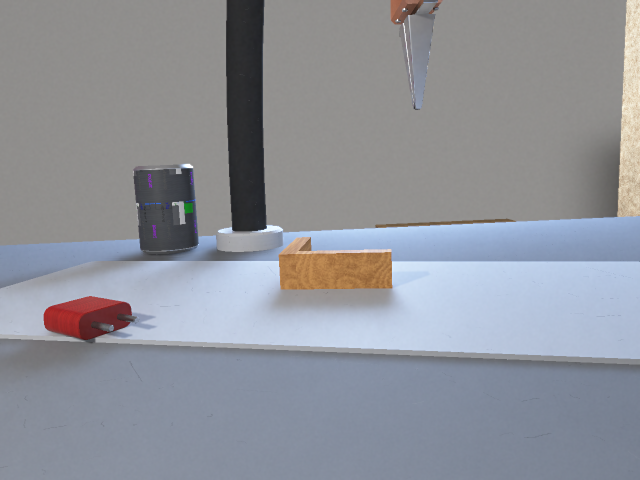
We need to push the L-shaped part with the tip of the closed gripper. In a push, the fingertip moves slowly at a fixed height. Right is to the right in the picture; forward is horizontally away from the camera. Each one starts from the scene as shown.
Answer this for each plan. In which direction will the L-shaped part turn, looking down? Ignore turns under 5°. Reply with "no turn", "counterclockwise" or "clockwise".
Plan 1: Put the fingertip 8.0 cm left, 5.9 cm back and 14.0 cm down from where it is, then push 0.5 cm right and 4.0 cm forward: counterclockwise
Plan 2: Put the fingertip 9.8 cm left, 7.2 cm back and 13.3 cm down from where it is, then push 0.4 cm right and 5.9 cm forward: no turn
